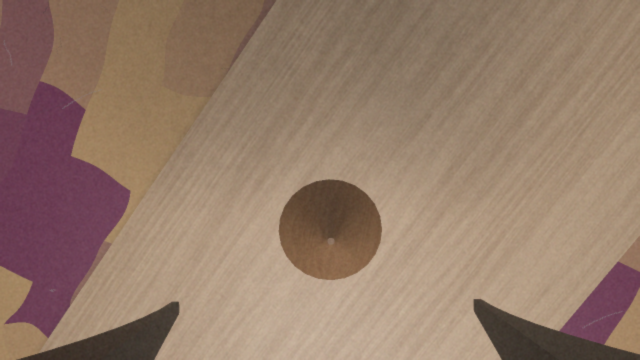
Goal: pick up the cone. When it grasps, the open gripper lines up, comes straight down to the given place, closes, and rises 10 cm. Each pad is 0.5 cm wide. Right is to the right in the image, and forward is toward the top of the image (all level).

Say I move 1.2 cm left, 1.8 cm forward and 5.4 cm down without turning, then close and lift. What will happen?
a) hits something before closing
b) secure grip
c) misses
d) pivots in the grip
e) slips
e
